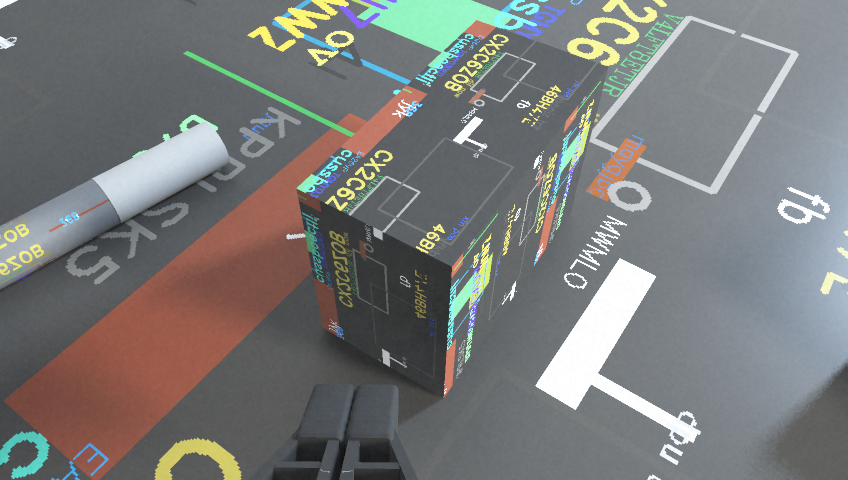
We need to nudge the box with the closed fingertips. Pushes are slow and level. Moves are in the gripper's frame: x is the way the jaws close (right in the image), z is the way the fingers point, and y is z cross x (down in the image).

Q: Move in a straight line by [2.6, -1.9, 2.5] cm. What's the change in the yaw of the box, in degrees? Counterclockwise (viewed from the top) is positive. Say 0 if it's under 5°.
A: 10

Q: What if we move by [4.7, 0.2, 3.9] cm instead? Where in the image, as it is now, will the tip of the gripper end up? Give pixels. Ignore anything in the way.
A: [555, 362]

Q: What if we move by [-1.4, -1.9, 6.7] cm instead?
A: [331, 254]

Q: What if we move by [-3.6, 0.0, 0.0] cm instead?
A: [175, 421]
